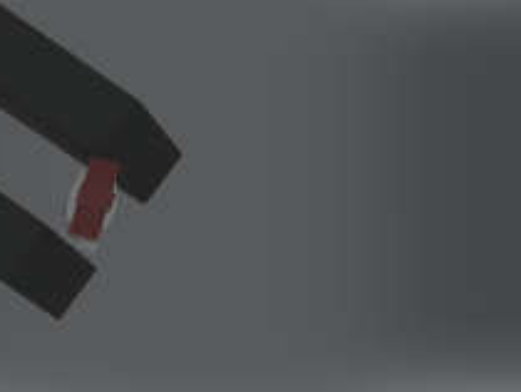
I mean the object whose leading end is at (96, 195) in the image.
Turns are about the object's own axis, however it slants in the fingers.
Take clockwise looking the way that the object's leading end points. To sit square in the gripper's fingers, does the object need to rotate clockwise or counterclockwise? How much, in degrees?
Counterclockwise, 19°
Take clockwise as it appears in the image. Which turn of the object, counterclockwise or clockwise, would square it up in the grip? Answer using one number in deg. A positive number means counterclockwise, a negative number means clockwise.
-19
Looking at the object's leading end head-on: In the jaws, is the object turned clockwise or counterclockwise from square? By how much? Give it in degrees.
Counterclockwise, 19°
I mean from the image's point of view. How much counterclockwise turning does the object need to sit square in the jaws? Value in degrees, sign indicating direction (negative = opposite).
-19
